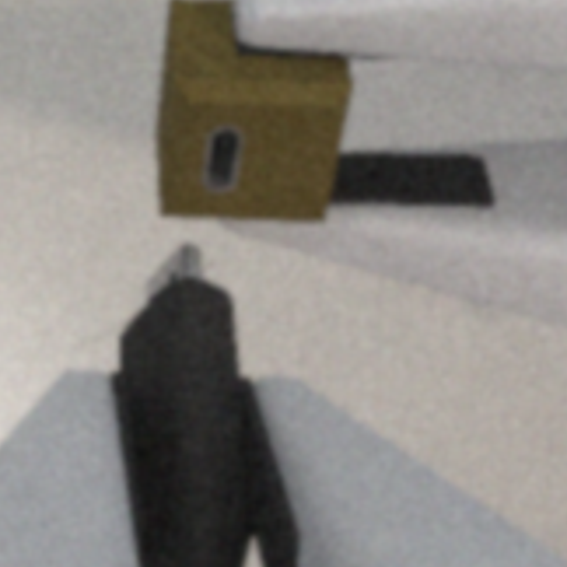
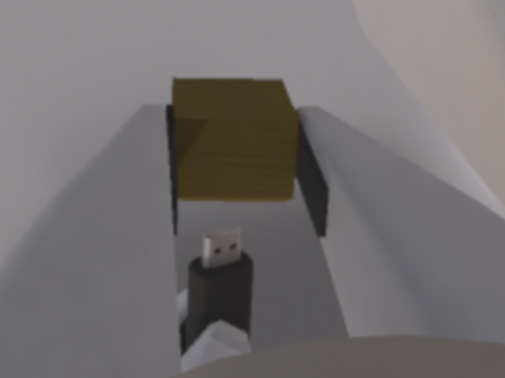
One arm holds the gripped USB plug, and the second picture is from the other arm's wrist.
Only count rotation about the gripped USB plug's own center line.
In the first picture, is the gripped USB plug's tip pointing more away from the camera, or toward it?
Away

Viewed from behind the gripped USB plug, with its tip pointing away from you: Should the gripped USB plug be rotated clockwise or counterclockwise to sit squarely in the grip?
Counterclockwise
